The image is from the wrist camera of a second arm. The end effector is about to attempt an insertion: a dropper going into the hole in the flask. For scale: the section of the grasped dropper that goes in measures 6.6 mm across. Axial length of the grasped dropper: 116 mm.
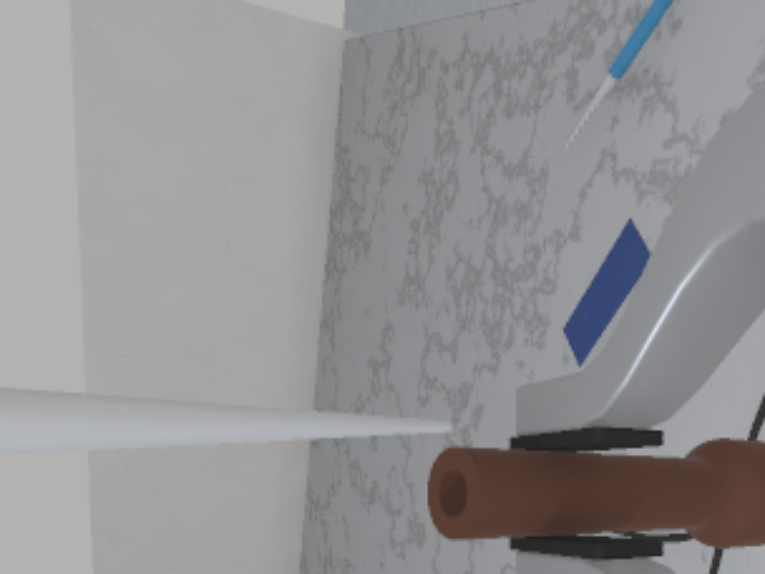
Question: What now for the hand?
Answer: Tilt the dropper's rear end 2.6° up in the image and 2.3° toward the camera, pivoting on its leading end. Move the dropper 9 mm down in the image and 14 mm away from the camera. Then slide it straight in.
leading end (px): (448, 426)
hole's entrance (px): (452, 493)
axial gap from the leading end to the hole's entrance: 10 mm
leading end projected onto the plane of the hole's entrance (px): (515, 431)
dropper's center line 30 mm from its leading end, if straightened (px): (177, 407)
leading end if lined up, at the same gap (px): (389, 493)
